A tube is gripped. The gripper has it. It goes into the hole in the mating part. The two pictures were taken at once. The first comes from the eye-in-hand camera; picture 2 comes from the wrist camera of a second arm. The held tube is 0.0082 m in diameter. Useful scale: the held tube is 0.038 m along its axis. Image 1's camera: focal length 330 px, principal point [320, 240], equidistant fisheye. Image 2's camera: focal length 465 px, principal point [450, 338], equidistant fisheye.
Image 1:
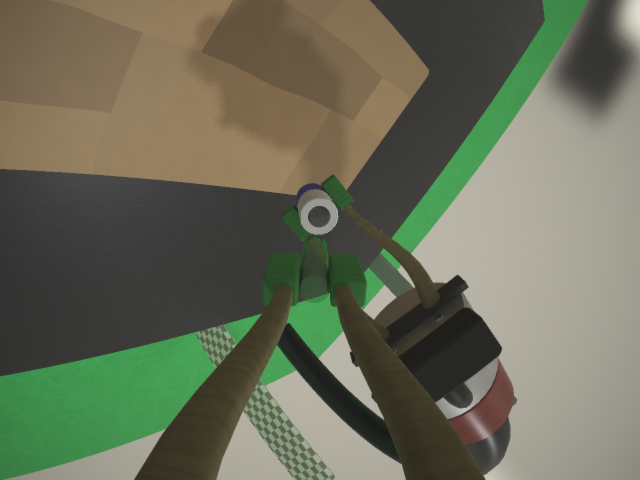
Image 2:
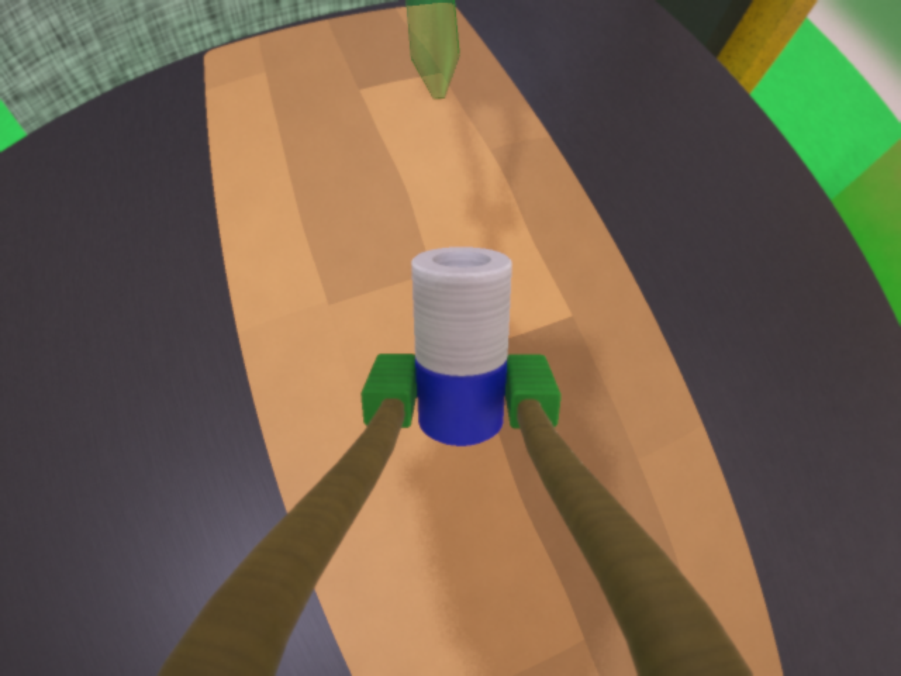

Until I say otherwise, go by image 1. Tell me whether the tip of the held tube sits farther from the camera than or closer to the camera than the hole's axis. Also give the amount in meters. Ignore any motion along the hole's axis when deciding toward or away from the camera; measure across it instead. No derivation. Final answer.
Closer, 0.002 m
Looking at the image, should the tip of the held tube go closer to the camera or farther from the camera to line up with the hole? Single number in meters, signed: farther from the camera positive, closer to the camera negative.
0.002
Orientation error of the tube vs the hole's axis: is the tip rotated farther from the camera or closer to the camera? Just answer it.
Farther
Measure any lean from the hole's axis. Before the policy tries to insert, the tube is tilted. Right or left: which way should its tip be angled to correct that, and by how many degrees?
Left, 6 degrees
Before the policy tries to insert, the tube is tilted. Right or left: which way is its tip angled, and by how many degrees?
Right, 6 degrees
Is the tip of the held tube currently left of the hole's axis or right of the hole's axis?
Left
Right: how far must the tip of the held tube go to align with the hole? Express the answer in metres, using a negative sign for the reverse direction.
0.005
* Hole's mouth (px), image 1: [319, 216]
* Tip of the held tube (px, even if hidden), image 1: [315, 239]
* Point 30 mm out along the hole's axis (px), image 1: [328, 240]
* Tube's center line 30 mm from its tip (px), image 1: [314, 275]
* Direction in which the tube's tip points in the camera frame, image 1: [-0.01, -0.35, 0.94]
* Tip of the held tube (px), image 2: [439, 98]
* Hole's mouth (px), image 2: [461, 258]
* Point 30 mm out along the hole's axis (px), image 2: [461, 83]
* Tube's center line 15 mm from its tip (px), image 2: [431, 16]
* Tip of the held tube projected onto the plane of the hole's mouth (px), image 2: [440, 254]
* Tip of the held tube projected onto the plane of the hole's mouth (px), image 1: [308, 217]
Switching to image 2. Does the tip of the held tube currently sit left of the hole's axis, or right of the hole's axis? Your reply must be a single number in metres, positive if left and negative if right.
0.004
